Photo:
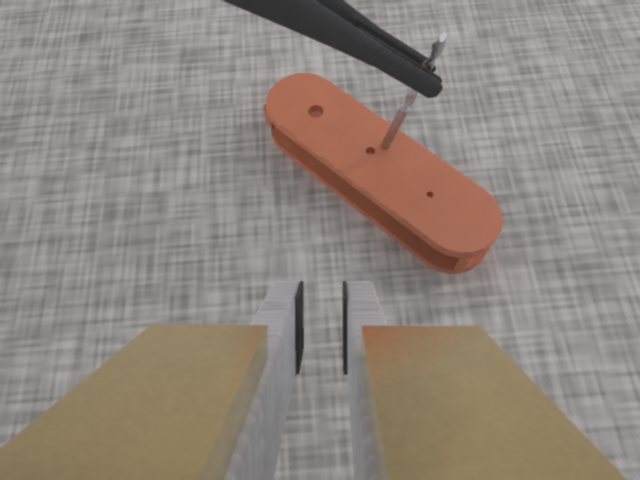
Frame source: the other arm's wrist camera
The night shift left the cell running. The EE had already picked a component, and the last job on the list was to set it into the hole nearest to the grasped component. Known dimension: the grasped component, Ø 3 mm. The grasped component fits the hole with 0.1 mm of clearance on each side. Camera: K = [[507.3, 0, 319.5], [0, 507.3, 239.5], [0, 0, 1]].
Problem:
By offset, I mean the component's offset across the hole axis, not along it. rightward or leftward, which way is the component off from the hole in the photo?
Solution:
rightward

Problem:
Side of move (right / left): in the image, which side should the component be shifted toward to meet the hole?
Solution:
Left

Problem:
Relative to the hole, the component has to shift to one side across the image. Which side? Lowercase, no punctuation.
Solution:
left

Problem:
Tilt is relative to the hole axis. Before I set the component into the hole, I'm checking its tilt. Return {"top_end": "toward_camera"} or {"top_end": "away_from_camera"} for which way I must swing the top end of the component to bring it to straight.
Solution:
{"top_end": "away_from_camera"}

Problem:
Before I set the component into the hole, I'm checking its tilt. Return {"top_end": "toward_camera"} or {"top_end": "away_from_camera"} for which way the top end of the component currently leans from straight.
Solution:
{"top_end": "toward_camera"}

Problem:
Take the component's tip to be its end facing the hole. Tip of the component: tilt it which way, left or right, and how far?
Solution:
10° to the right

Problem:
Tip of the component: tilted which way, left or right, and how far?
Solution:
10° to the left

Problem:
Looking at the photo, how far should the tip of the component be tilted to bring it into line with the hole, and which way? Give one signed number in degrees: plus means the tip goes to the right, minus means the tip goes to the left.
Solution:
10°

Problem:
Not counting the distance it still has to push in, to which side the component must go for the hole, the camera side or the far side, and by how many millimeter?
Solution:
To the camera side, 2.0 mm.
